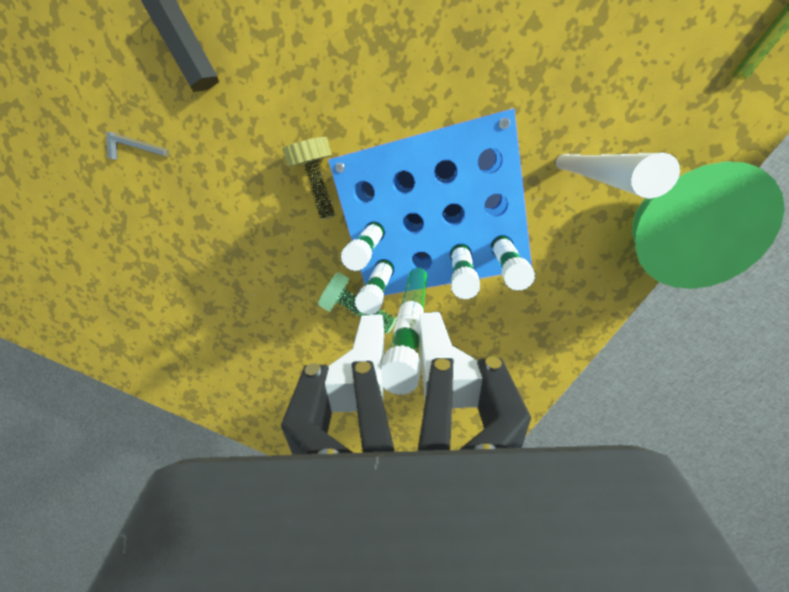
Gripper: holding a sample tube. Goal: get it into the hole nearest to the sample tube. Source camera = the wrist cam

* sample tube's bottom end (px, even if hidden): (418, 275)
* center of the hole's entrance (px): (421, 261)
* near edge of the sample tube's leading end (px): (419, 268)
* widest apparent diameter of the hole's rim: 21 px
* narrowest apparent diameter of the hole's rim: 20 px
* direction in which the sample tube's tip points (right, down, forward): [0.14, -0.38, 0.91]
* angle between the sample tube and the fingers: 15.4 degrees
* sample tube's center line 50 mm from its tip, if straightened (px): (410, 317)
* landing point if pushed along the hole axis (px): (420, 263)
